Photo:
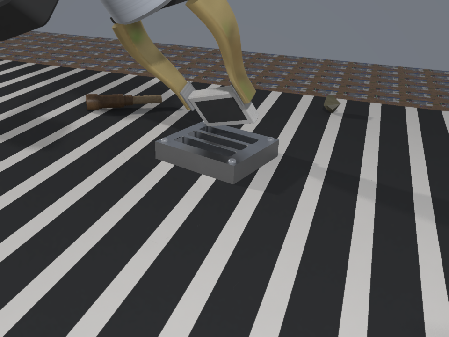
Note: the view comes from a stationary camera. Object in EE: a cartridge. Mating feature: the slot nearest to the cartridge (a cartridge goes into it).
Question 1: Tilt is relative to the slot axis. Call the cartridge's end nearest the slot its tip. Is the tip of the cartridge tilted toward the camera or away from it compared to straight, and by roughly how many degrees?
Away from the camera, 16°
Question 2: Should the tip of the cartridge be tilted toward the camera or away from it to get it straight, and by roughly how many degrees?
Toward the camera, 16°
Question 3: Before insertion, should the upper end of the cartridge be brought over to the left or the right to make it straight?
right
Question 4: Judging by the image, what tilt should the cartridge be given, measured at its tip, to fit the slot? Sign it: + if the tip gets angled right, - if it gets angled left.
-30°
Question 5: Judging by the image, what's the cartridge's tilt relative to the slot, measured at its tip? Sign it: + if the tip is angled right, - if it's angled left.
30°
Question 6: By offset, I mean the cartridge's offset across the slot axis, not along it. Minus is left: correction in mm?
-3.6 mm
